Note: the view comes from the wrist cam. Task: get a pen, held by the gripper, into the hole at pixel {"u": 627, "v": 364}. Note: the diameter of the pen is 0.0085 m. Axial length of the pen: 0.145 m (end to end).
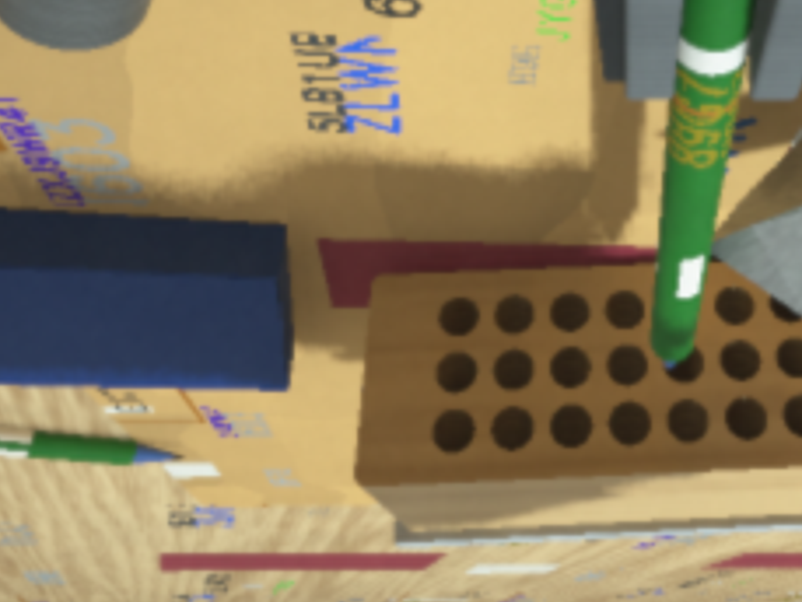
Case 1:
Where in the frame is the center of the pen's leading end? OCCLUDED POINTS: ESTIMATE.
[668, 368]
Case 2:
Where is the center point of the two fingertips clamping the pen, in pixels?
[709, 54]
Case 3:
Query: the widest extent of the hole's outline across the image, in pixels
42 px
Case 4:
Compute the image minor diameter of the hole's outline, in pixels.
42 px
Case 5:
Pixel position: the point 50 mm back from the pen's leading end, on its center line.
[680, 273]
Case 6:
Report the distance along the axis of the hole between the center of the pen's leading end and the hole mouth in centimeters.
Can't tell exactly at this size: about 0.40 to 2.80 cm. A closer look would settle it.
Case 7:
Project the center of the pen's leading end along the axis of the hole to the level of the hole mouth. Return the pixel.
[666, 377]
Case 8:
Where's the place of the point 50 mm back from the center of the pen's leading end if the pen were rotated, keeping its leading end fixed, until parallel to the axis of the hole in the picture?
[680, 280]
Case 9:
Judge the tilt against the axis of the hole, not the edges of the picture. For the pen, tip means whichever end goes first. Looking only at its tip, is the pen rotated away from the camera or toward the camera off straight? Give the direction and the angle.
Toward the camera, 2°
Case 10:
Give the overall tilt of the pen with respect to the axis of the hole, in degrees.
2 degrees
